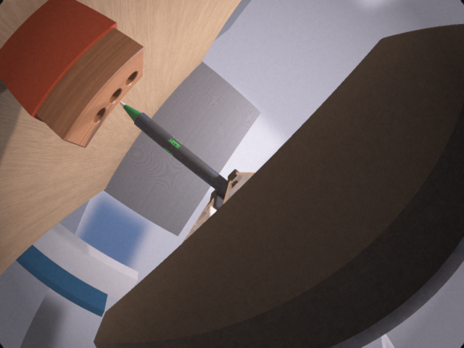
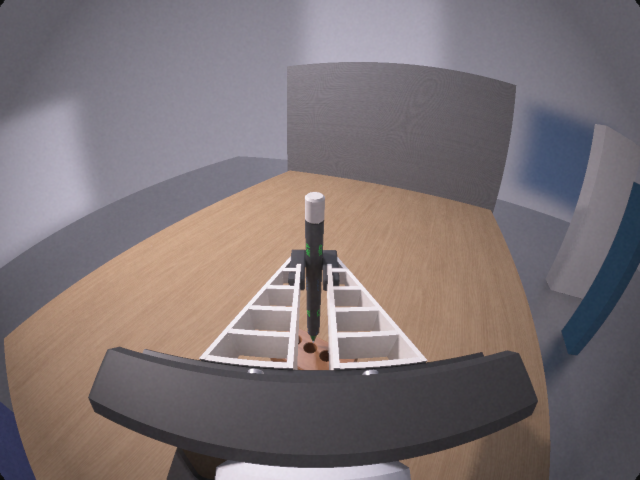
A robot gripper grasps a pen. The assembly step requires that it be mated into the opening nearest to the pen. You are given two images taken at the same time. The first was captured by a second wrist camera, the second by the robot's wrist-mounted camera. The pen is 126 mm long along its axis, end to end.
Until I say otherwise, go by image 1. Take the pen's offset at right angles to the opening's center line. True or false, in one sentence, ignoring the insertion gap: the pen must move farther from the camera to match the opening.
False, it must not move farther from the camera.

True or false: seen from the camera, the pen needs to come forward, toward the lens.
True

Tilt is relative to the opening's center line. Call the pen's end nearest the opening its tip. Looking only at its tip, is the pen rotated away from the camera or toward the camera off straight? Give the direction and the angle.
Away from the camera, 7°

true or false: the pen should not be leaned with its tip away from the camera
true

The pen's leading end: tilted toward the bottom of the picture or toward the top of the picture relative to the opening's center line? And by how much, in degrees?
up, 3°

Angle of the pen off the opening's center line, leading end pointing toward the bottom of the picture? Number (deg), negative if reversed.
-3

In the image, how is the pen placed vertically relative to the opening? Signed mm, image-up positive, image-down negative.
-1.2 mm

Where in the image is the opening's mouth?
(115, 96)

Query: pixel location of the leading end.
(120, 102)

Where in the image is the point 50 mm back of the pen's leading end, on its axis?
(179, 151)

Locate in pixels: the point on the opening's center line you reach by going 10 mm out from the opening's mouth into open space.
(127, 105)

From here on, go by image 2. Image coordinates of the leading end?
(313, 342)

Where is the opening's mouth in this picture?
(310, 347)

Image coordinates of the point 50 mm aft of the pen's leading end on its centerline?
(313, 304)

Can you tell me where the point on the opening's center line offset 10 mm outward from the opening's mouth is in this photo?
(310, 340)

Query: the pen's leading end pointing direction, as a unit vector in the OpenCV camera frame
[-0.02, 0.80, 0.61]

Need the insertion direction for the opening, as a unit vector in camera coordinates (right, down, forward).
[-0.02, 0.87, 0.50]

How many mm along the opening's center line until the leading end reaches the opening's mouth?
3.6 mm

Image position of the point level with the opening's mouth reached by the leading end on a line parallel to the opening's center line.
(313, 345)

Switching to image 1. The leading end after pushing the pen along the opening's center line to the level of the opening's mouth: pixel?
(115, 99)

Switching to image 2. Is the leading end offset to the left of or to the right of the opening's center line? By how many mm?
right, 2.3 mm

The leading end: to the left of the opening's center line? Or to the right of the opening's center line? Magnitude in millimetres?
right, 2.3 mm
